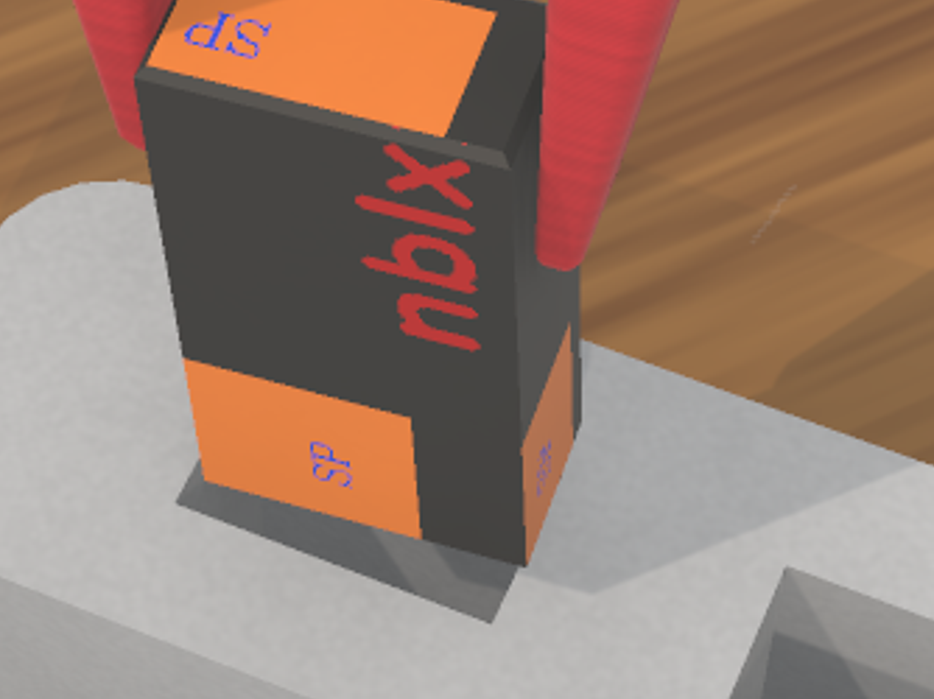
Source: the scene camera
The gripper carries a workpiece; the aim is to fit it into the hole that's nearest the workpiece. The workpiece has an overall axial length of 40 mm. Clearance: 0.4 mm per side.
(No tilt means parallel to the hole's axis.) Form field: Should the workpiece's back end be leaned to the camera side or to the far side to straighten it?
The back end should be leaned 2° to the camera side.

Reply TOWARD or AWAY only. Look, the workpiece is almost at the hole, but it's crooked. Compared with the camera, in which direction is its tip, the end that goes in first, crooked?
TOWARD

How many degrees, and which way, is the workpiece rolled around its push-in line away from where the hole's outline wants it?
4° counterclockwise.

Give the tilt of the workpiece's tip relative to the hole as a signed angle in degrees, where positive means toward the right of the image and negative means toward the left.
+3°

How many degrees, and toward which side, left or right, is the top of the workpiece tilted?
3 degrees, left

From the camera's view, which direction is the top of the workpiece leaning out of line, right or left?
Left

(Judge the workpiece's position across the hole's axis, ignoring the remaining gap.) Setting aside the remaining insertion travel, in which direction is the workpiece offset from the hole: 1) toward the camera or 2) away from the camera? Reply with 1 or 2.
1

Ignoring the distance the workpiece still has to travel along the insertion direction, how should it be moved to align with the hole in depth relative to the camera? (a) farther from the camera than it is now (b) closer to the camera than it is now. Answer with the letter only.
a

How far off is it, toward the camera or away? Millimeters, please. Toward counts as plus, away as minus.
+1 mm

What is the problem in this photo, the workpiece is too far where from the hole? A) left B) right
B
